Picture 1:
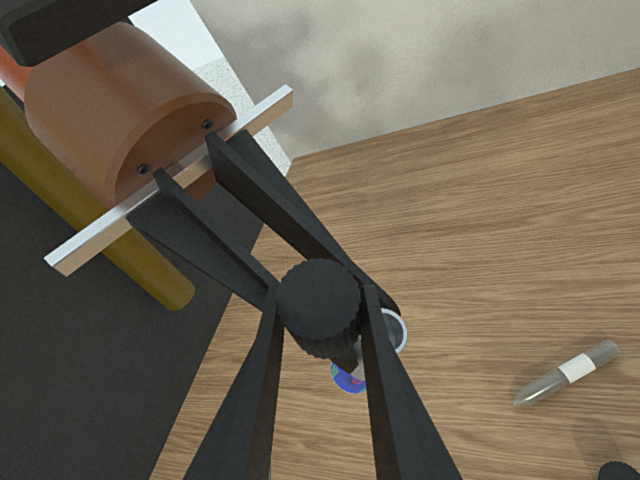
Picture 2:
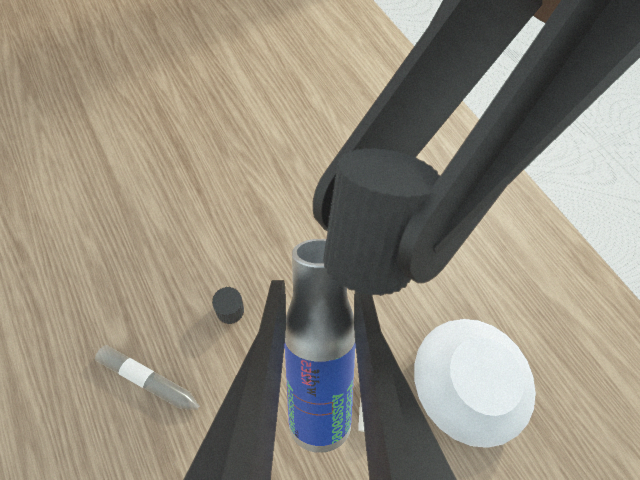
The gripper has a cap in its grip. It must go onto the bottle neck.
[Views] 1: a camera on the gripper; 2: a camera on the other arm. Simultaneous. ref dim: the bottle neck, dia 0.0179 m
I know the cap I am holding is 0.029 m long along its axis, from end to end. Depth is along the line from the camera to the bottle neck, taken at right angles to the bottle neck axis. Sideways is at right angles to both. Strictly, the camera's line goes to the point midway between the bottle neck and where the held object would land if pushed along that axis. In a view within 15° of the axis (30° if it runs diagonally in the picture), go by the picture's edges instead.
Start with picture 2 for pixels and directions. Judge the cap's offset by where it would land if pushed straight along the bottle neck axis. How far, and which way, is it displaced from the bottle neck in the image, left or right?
14.1 mm right
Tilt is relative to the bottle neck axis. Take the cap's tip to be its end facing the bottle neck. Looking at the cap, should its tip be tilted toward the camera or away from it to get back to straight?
toward
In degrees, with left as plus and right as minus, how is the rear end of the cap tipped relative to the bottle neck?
-7°
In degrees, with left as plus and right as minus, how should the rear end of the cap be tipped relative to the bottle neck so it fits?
+7°
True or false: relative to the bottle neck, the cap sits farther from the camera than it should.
False
